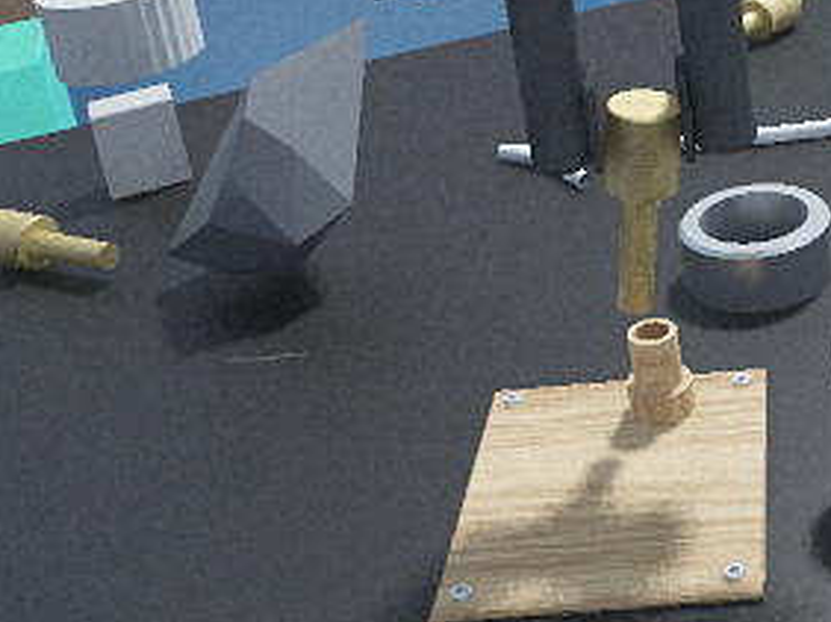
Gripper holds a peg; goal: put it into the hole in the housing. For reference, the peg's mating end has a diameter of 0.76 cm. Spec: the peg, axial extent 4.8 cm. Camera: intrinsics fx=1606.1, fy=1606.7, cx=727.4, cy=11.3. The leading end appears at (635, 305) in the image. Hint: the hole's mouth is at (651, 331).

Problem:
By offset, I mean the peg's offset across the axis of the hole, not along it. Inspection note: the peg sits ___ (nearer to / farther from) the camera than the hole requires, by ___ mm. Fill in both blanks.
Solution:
Nearer to, 3.6 mm
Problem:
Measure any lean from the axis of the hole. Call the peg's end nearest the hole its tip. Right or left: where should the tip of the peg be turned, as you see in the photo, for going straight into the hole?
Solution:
right
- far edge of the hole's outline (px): (650, 322)
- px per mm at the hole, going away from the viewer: 2.3
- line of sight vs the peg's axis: 58.3°
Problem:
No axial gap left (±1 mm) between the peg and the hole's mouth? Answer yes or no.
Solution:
no
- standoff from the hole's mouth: 9.2 mm
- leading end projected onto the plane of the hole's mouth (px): (640, 341)
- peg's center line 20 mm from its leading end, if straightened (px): (622, 223)
